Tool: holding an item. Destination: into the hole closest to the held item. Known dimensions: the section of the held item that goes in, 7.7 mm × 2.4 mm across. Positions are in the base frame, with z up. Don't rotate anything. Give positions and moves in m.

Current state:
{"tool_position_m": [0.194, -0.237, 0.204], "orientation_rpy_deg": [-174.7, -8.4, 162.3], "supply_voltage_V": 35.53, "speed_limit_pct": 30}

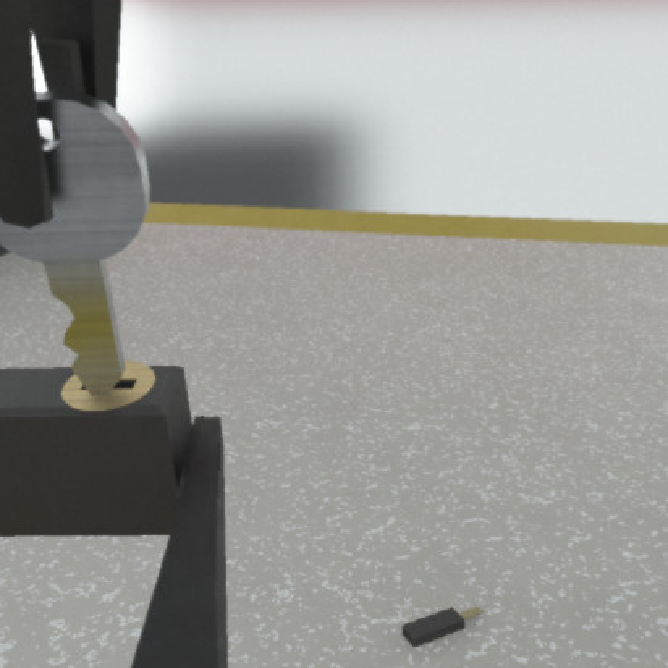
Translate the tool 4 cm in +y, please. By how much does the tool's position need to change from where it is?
[0.000, 0.040, 0.000]
